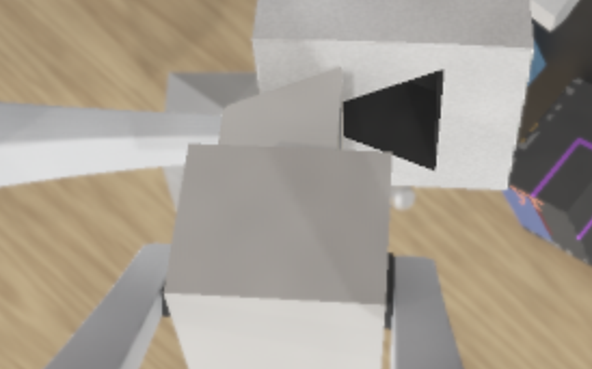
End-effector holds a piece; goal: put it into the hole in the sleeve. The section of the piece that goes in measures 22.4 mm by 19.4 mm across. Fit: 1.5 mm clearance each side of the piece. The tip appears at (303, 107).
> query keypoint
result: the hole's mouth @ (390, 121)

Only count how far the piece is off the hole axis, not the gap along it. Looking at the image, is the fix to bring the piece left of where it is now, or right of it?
The fix is to bring it right.
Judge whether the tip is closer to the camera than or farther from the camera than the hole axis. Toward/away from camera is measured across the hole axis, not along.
closer
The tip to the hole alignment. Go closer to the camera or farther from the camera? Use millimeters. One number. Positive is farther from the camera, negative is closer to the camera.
2.2
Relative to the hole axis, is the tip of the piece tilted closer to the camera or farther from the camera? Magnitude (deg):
0.3° closer
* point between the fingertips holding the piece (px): (287, 260)
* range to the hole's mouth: 17.0 cm
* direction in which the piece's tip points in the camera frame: [0.07, -0.88, 0.47]
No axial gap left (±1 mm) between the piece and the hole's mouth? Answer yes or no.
yes
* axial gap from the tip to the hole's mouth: 0.2 mm
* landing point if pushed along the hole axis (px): (303, 106)
